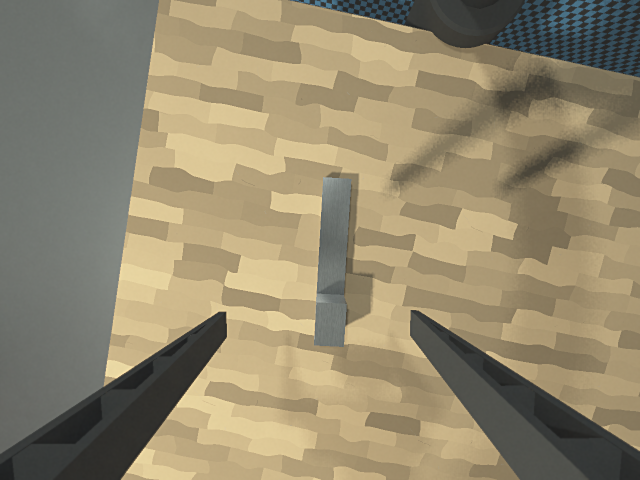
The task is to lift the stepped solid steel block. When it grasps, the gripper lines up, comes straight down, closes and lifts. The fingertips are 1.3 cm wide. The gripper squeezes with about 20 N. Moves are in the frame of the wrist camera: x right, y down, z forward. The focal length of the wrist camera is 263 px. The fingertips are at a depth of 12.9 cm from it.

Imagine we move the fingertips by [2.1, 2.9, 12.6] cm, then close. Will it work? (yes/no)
yes

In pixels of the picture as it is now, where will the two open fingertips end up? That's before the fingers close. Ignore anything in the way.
[295, 312] and [387, 311]

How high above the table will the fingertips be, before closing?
1.8 cm

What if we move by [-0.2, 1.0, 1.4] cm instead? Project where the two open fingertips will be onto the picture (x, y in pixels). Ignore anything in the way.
[232, 333] and [397, 332]

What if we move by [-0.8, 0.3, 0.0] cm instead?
[209, 330] and [392, 329]

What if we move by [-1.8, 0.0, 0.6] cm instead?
[195, 320] and [371, 319]

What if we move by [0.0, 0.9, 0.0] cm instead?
[226, 342] and [410, 340]

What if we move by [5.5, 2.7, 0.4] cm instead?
[339, 375] and [516, 373]

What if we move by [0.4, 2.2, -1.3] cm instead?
[225, 383] and [428, 381]

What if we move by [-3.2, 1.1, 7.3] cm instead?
[218, 308] and [335, 307]
